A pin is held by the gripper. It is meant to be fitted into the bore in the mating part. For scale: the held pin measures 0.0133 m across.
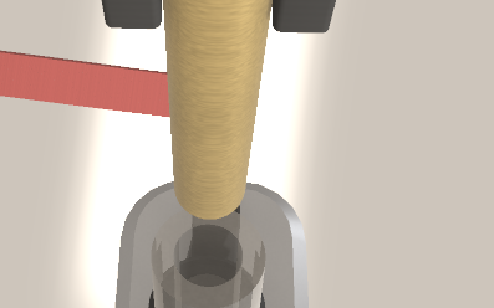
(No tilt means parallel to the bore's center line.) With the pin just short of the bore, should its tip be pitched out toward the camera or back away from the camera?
Out toward the camera

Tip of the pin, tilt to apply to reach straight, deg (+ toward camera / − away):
12°

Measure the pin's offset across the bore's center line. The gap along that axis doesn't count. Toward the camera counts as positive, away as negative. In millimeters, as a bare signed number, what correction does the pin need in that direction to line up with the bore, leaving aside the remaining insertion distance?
1.9

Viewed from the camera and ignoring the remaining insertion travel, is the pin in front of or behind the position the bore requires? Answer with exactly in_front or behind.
behind

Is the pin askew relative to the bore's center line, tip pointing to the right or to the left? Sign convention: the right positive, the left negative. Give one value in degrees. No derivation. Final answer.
0
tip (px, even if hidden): [209, 187]
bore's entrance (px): [208, 254]
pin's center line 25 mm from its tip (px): [211, 134]
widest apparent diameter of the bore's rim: 69 px
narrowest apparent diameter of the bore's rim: 62 px
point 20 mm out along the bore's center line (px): [209, 203]
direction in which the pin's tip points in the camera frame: [0.00, 0.48, 0.88]
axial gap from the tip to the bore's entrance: 22.4 mm
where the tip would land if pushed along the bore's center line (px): [208, 246]
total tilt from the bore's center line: 12°
